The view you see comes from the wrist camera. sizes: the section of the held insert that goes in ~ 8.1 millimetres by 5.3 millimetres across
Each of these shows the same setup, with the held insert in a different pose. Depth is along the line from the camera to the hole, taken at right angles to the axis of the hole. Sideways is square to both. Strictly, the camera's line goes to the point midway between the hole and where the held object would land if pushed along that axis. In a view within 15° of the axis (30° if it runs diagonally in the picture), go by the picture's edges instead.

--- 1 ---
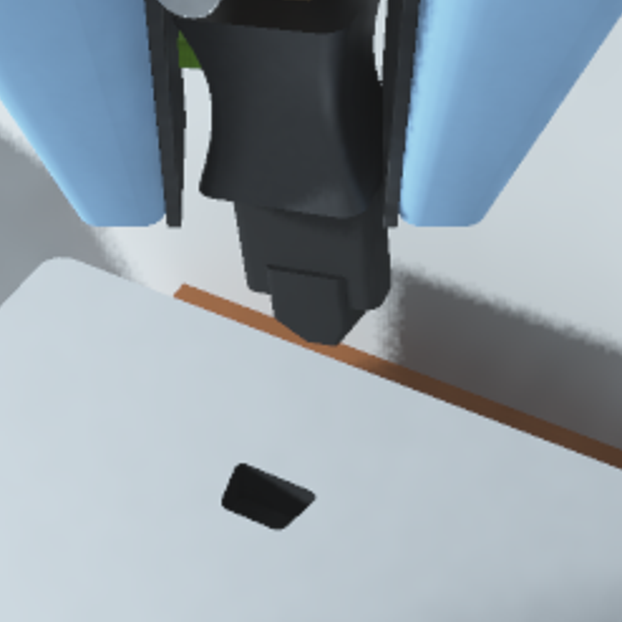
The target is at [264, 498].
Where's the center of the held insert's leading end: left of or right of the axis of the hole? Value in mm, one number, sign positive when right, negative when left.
+5
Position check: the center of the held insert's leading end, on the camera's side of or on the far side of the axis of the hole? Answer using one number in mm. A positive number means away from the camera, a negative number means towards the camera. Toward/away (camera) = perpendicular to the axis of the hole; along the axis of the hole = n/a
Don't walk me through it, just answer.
-3
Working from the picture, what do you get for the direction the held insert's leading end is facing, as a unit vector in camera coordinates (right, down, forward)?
[0.11, 0.68, 0.73]

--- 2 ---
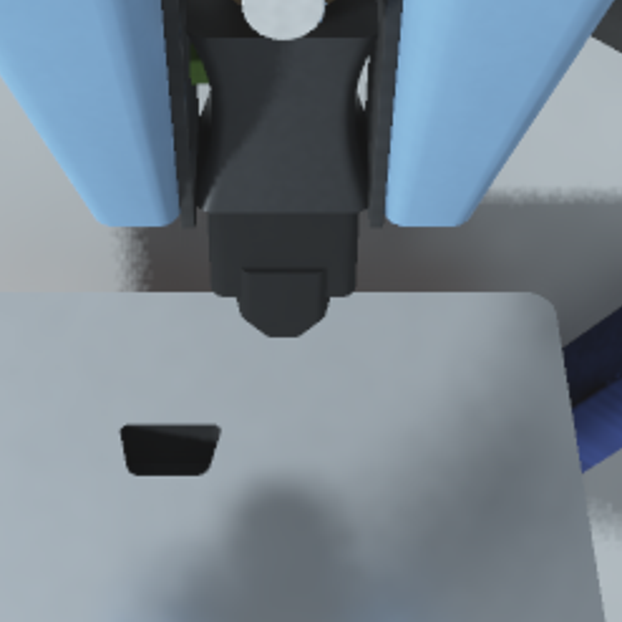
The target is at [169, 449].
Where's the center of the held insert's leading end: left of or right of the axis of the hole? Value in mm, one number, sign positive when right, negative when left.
+10
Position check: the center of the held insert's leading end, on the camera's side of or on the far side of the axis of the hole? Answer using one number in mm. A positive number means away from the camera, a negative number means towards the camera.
+3
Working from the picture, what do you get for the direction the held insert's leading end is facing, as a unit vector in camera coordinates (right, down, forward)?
[0.00, 0.63, 0.77]

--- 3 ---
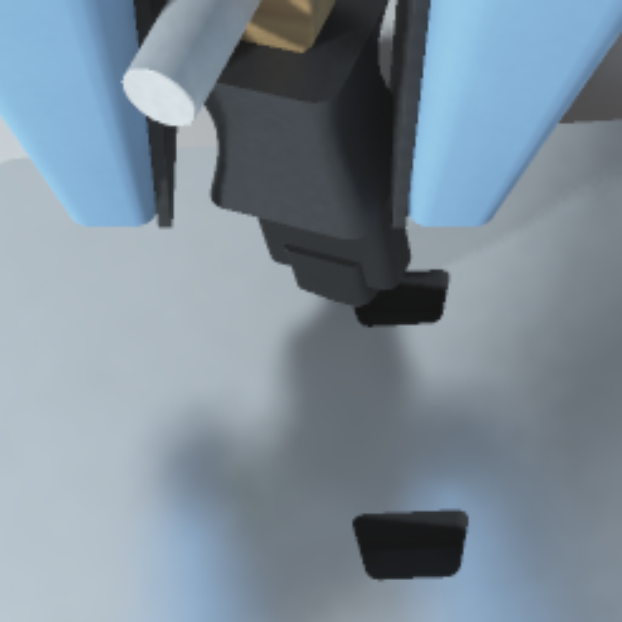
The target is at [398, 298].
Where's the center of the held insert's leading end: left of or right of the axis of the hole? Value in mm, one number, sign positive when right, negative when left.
-4
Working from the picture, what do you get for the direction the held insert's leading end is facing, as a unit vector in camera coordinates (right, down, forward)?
[0.19, 0.45, 0.87]

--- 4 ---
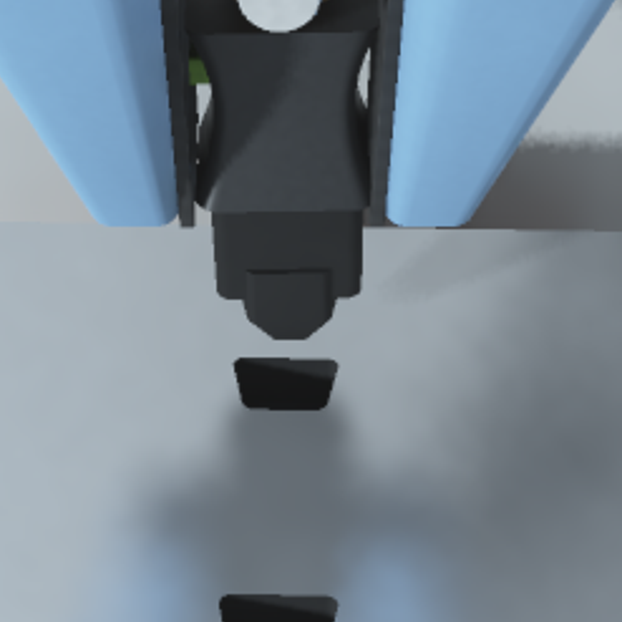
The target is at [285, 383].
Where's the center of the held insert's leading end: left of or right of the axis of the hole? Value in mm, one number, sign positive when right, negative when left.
0
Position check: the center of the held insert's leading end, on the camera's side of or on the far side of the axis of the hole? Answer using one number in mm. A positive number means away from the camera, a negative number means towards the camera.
+3
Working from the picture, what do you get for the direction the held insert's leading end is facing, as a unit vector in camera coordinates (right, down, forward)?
[0.02, 0.65, 0.76]

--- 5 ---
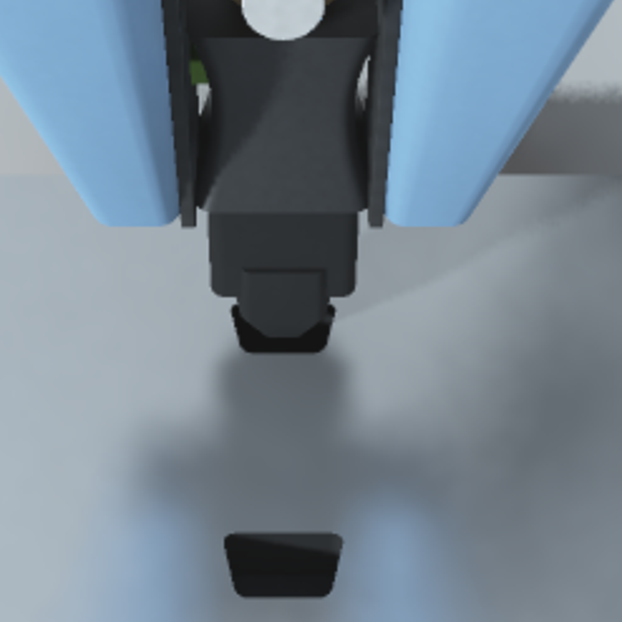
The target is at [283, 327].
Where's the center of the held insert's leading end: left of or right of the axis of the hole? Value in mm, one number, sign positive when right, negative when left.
0
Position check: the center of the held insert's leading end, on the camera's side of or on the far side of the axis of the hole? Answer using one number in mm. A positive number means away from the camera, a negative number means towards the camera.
0
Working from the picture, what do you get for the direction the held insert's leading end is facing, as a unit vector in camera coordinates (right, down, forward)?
[0.00, 0.63, 0.77]

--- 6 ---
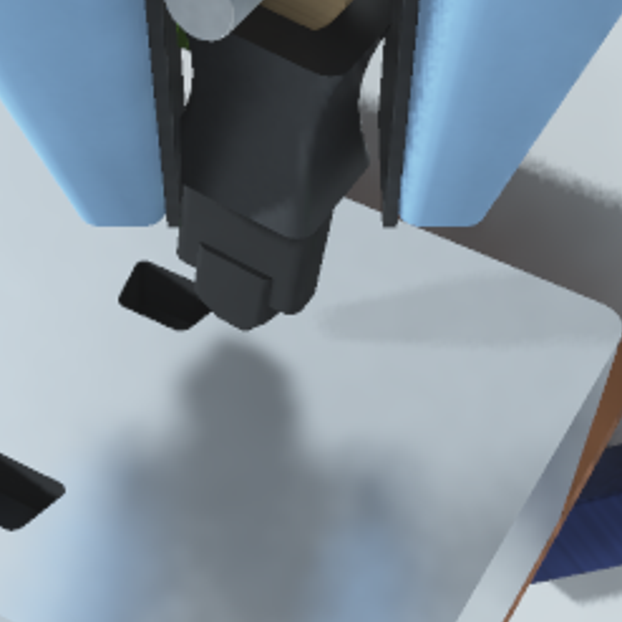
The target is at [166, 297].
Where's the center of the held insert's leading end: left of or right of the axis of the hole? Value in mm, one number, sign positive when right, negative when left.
+6
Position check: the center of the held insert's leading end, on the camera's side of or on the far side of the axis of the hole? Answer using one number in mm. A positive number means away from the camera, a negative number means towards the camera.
-4
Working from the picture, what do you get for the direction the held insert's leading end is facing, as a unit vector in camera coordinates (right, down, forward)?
[-0.14, 0.58, 0.80]

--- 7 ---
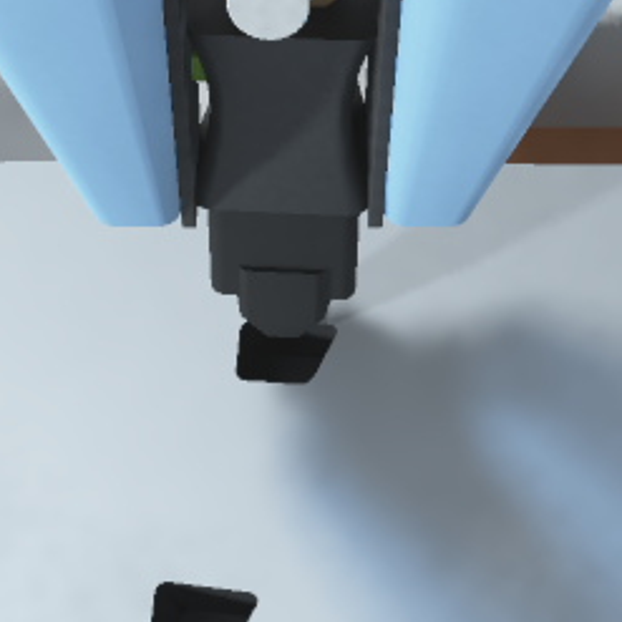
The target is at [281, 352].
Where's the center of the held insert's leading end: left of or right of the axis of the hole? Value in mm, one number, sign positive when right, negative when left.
+1
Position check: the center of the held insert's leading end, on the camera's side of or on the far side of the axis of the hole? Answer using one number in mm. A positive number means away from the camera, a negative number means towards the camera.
+1
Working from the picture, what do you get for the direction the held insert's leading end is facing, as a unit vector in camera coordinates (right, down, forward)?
[0.00, 0.63, 0.77]

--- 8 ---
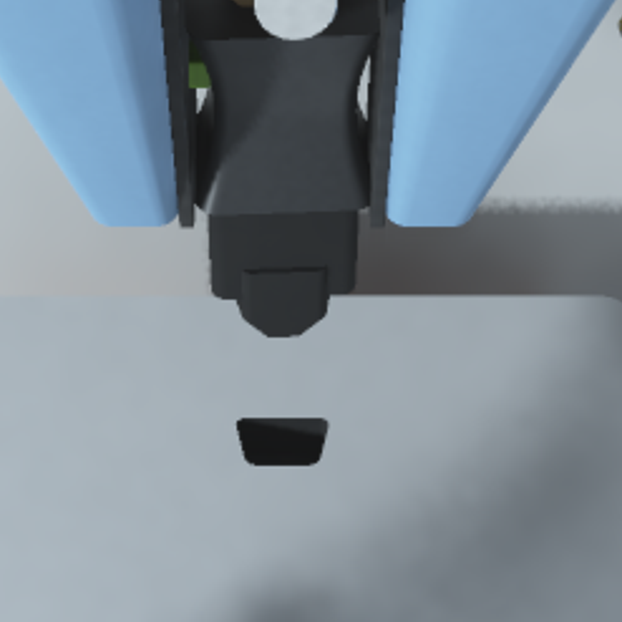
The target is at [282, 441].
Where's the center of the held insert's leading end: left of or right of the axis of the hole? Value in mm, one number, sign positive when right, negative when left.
0
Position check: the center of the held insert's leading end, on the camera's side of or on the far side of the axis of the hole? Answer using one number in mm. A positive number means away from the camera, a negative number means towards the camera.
-4
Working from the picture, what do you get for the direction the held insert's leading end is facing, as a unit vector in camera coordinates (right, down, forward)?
[0.00, 0.63, 0.77]
